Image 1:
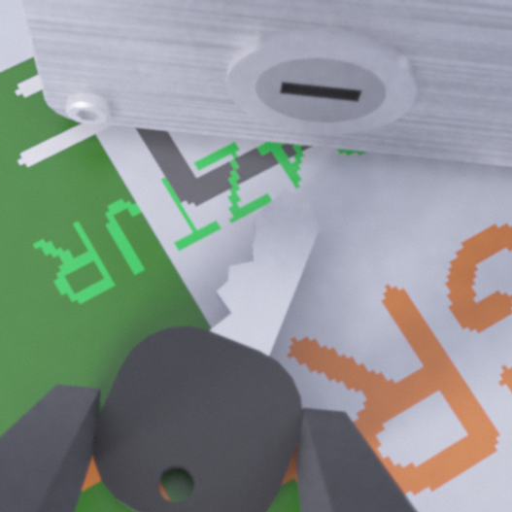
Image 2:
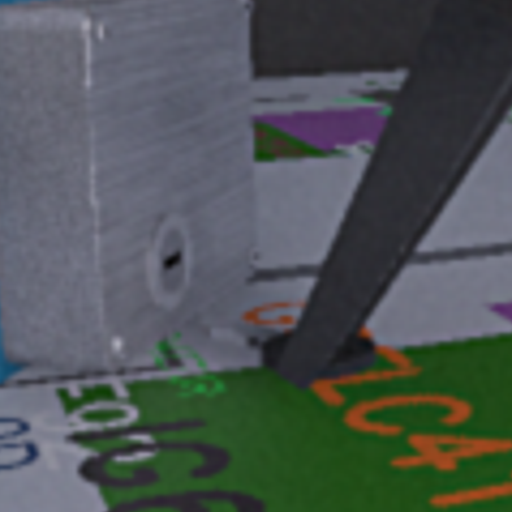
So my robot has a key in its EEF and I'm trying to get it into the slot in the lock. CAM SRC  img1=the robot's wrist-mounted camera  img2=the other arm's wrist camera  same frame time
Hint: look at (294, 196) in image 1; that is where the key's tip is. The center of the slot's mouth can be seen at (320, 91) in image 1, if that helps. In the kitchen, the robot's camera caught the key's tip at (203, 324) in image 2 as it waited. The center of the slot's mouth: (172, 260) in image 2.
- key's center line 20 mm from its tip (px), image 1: (233, 346)
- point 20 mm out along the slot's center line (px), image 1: (308, 260)
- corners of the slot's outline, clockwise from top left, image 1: (281, 81), (362, 89), (358, 101), (279, 93)
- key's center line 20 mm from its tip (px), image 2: (277, 342)
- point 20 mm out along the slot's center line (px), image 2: (258, 265)
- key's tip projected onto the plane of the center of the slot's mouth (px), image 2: (174, 322)
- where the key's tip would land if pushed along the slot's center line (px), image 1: (298, 144)
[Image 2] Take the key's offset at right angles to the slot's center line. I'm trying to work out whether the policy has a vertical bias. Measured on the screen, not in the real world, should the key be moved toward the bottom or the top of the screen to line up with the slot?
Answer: Top
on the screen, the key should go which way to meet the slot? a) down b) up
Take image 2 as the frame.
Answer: b
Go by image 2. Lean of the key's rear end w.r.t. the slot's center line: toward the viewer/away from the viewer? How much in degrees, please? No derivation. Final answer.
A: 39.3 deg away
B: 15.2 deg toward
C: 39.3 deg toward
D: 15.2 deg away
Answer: B
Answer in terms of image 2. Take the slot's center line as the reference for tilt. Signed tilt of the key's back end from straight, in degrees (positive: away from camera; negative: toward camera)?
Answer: -15.2°
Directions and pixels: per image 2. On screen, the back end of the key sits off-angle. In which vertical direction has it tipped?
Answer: Down
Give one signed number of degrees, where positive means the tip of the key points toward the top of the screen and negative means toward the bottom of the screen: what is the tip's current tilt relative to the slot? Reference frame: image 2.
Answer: 7.6
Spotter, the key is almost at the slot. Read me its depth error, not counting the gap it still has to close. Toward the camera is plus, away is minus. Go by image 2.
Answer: -3 mm
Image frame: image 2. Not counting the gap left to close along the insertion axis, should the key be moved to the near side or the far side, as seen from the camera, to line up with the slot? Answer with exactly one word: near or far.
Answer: near
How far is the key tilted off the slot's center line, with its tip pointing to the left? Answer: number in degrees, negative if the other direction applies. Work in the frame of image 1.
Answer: -16.9
